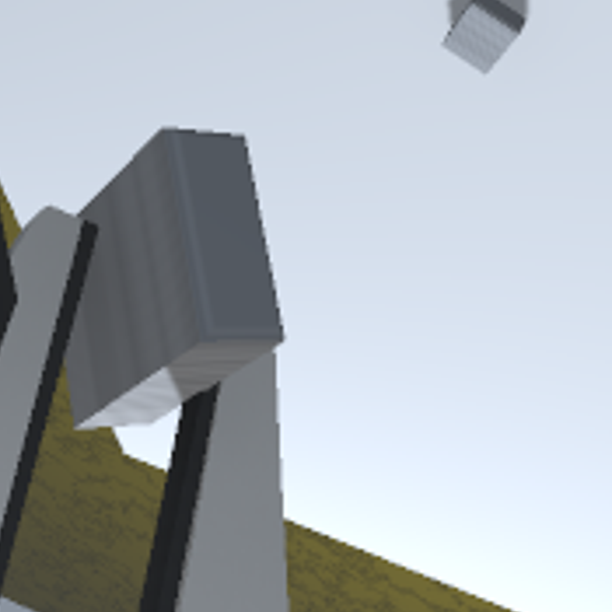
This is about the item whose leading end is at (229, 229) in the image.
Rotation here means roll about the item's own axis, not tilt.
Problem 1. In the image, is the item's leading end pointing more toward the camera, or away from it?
toward
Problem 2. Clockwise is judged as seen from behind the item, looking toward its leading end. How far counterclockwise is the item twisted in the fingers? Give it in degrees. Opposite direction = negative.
-22.8
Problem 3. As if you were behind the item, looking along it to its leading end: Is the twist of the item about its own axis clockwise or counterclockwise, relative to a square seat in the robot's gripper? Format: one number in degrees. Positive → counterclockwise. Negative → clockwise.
-22.8
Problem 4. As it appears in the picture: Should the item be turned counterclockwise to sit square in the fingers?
no
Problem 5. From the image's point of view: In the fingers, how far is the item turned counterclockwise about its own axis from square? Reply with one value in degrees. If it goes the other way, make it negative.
+22.8
